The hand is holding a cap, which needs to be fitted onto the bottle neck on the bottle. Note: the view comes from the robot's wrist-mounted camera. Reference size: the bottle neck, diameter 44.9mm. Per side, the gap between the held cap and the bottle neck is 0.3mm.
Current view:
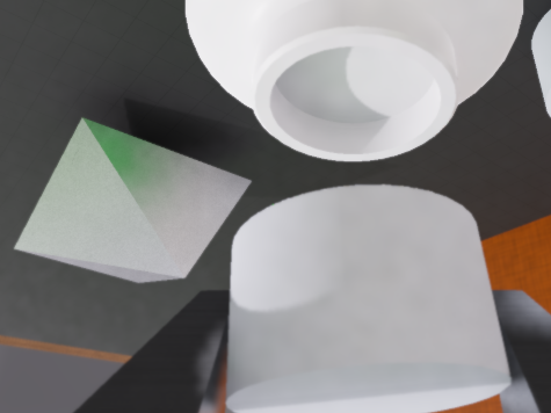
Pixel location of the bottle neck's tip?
[354, 107]

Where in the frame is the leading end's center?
[355, 247]

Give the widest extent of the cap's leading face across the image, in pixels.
244

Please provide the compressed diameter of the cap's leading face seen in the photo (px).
105

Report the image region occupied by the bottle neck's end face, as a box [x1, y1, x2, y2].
[255, 33, 454, 161]

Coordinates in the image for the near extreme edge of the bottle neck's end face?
[353, 33]

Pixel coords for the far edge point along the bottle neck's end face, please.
[355, 161]

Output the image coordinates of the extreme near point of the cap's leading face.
[353, 184]

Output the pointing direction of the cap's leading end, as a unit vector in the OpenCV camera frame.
[-0.07, -0.85, 0.53]

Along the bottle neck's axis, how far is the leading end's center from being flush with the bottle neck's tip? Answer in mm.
28.6 mm

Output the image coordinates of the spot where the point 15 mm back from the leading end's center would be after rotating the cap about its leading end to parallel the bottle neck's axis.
[356, 319]

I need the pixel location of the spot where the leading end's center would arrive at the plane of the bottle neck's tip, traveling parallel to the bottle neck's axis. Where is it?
[353, 133]

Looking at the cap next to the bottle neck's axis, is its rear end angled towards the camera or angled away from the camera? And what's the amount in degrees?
1.2 degrees towards

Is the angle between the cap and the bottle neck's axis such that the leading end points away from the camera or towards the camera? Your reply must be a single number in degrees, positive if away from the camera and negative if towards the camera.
1.2

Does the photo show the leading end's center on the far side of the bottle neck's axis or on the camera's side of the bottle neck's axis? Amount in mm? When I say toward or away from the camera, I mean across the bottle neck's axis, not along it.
9.6 mm to the far side

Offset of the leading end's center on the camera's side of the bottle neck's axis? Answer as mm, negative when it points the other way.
-9.6

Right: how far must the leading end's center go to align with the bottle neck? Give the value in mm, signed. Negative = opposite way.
0.4

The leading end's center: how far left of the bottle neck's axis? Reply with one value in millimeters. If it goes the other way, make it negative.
0.4

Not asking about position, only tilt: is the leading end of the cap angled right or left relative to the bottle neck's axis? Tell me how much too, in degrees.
3.8 degrees left

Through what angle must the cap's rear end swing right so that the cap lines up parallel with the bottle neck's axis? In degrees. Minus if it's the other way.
-3.8
